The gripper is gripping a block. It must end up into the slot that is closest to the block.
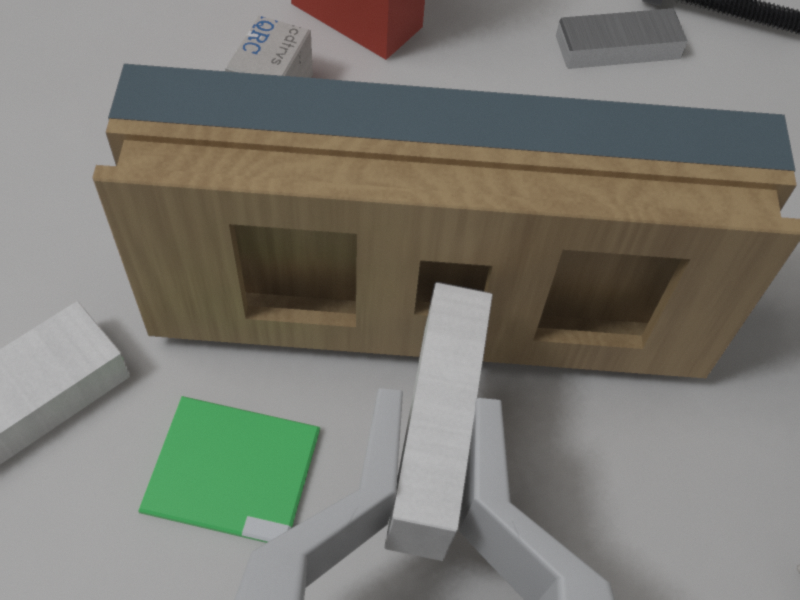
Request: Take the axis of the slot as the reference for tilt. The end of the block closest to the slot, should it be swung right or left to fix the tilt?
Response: It should be swung left.
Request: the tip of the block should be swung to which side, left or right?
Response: left
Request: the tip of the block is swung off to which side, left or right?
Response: right
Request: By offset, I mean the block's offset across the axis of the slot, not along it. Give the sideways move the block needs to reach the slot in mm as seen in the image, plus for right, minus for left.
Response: -1.5 mm
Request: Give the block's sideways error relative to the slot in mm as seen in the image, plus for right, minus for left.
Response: +1.5 mm
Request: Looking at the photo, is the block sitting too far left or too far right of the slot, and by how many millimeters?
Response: Too far right, 1.5 mm
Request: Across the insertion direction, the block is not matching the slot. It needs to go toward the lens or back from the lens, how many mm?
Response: Toward the lens, 1.9 mm.
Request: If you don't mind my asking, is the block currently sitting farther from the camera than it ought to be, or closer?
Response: farther
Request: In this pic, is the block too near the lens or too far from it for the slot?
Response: Too far
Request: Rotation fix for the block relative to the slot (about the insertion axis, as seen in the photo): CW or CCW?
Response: CCW
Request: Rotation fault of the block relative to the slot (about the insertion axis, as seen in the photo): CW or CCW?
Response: CW
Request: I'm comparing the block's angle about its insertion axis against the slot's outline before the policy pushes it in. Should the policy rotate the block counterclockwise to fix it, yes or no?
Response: Yes.
